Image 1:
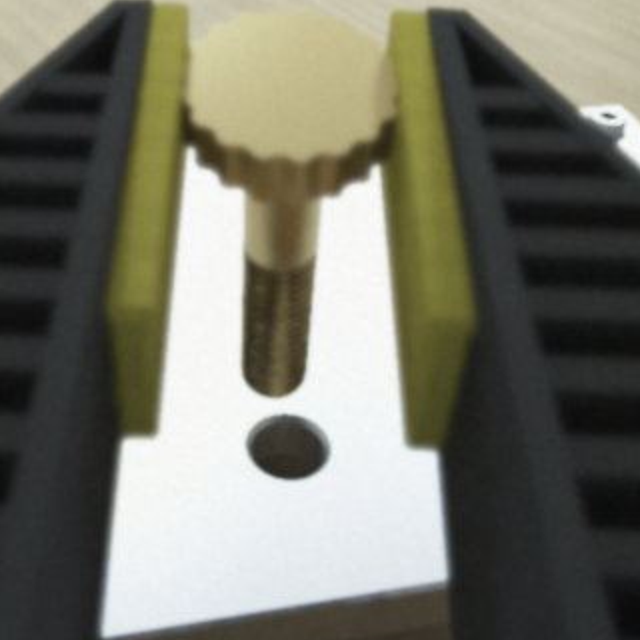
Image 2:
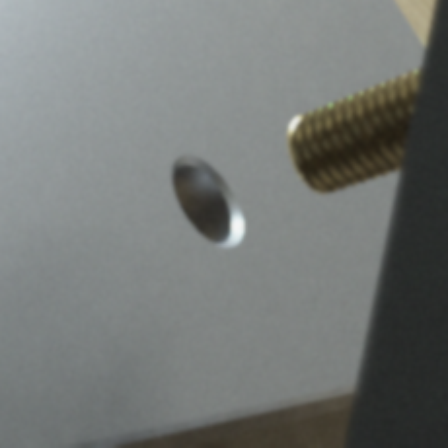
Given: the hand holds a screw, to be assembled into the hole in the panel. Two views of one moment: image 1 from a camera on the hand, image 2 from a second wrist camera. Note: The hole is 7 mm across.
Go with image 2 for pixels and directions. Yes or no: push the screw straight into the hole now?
No. Swing the screw's tail end 12° up in the image and 9° farther from the camera, pivoting on its tip. Move the screw 2.0 mm up in the image and 3.6 mm farther from the camera. Then slide it straight in.
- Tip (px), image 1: (273,369)
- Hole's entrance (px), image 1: (288,445)
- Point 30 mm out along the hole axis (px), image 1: (308,168)
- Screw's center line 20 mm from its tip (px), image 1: (282,214)
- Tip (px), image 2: (311,155)
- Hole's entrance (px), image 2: (207,199)
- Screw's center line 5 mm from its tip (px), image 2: (363,136)
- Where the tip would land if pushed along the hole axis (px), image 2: (202,236)
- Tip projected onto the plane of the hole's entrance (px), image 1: (266,476)
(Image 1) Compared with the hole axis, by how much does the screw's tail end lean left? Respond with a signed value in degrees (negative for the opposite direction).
0
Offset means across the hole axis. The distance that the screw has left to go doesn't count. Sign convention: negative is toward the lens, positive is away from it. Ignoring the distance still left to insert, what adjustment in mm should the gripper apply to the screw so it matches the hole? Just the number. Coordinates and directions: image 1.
3.7
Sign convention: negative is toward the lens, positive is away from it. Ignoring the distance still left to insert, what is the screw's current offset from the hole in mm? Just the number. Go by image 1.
-3.7
